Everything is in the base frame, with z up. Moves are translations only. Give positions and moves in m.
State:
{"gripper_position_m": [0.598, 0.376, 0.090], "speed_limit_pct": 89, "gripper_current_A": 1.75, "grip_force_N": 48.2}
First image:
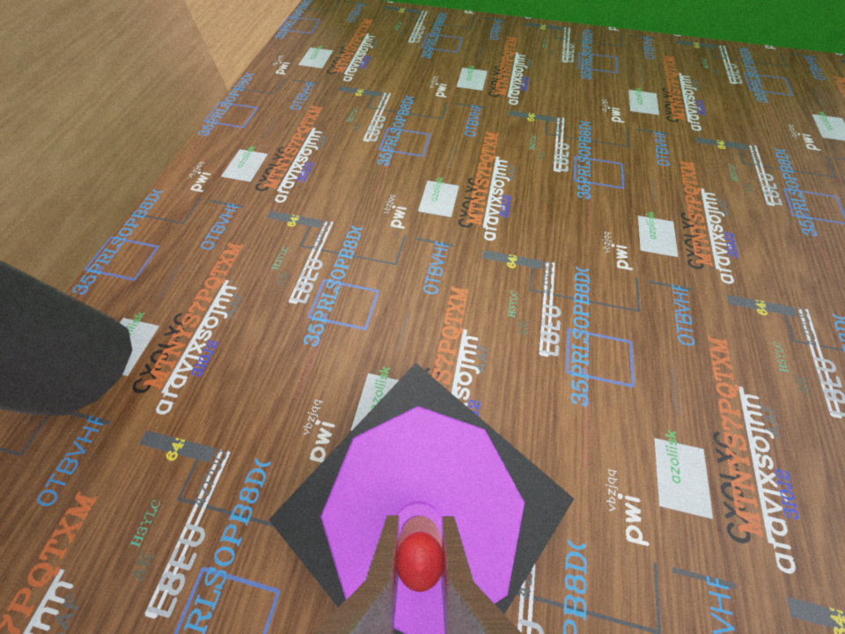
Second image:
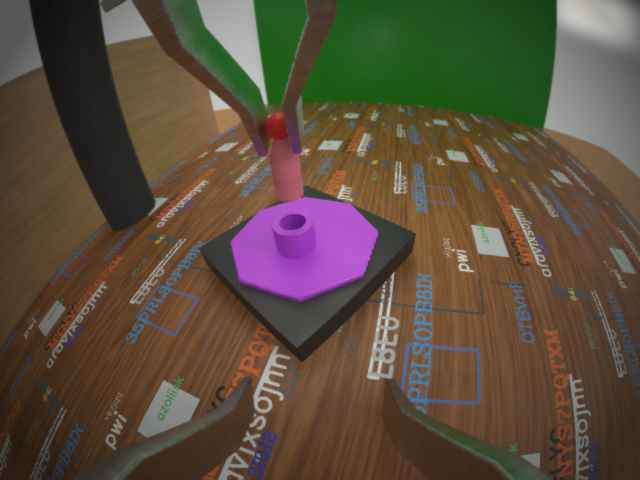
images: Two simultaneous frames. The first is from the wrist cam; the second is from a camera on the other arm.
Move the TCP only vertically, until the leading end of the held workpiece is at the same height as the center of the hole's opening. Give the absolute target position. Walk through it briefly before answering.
Now at [0.598, 0.376, 0.090]
Move by [0.000, 0.000, -0.017]
x: 0.598 + 0.000 = 0.598
y: 0.376 + 0.000 = 0.376
z: 0.090 - 0.017 = 0.073
Final answer: [0.598, 0.376, 0.073]
